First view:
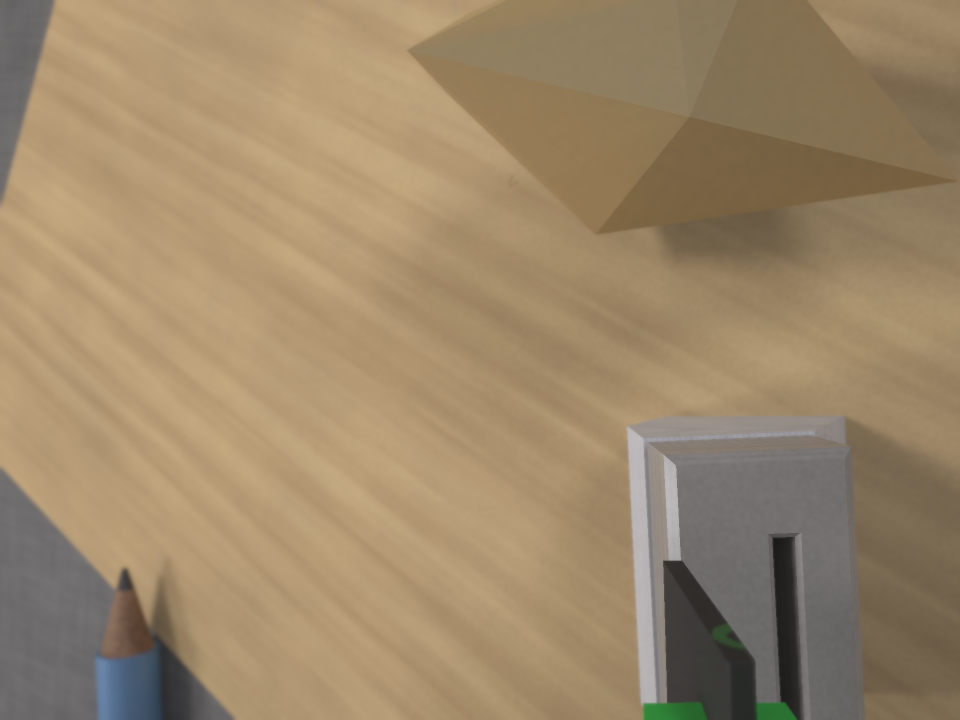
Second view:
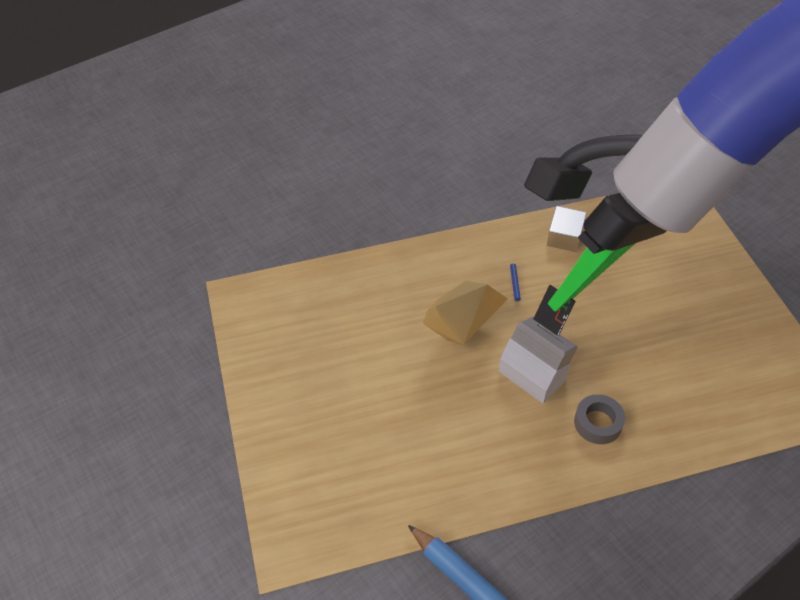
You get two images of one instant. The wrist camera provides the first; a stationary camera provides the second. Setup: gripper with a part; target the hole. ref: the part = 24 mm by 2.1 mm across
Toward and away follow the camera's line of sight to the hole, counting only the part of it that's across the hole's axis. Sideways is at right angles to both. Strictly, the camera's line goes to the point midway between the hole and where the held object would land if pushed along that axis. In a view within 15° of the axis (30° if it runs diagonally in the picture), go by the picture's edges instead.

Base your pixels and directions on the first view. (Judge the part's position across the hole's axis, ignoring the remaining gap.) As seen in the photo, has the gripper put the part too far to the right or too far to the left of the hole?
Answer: It has put it too far to the left.
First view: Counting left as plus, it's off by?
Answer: 15.5 mm
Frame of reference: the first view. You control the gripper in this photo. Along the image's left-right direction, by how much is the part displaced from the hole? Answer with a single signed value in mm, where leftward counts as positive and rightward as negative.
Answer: +15.5 mm
